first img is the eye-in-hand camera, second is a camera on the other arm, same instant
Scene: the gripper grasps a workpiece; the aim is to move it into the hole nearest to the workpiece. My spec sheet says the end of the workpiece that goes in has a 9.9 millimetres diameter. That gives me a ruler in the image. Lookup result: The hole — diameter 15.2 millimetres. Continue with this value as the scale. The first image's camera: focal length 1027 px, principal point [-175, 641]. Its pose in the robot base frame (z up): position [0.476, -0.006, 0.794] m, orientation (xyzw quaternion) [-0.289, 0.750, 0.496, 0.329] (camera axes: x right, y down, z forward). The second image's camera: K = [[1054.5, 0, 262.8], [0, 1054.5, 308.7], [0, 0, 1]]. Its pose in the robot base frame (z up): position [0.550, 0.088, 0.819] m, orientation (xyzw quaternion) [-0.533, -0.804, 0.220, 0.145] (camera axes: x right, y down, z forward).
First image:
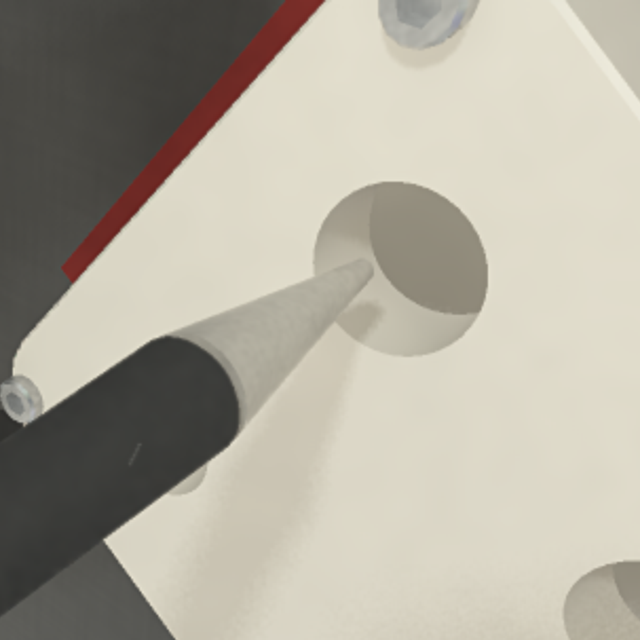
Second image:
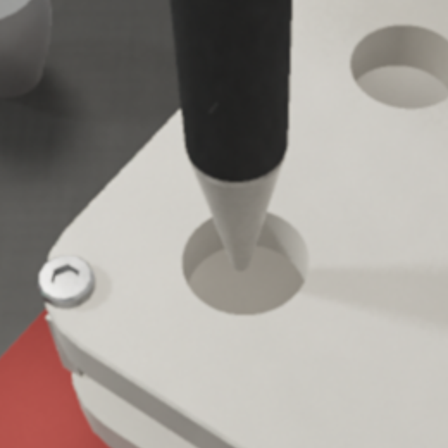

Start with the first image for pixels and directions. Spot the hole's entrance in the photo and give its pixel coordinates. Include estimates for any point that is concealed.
[394, 273]
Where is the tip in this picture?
[362, 270]
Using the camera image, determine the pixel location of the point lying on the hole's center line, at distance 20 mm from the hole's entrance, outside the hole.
[236, 387]
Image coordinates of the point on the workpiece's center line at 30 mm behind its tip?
[112, 448]
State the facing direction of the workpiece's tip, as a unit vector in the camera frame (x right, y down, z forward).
[0.78, -0.55, 0.29]
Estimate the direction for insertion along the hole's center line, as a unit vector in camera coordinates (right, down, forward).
[0.78, -0.55, 0.29]
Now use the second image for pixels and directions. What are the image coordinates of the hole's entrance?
[245, 260]
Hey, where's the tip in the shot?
[240, 263]
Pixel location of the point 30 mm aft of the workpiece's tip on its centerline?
[234, 85]
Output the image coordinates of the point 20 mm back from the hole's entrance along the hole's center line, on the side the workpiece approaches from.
[242, 153]
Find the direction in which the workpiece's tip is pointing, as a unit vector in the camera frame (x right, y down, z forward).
[0.00, 0.51, 0.86]
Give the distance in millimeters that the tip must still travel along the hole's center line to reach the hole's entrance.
2 mm
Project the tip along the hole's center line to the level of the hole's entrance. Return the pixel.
[240, 273]
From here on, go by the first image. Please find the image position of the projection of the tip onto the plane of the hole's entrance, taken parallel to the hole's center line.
[377, 259]
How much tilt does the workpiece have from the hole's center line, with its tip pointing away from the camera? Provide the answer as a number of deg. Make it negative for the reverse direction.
0
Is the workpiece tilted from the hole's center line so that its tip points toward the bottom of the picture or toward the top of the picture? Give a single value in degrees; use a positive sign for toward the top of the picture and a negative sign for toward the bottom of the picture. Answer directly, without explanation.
0
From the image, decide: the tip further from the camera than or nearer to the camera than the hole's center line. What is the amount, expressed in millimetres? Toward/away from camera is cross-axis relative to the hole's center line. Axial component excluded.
further, 1 mm
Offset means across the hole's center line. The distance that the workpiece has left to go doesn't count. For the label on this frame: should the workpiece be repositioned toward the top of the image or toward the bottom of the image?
Bottom
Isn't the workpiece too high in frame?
Yes
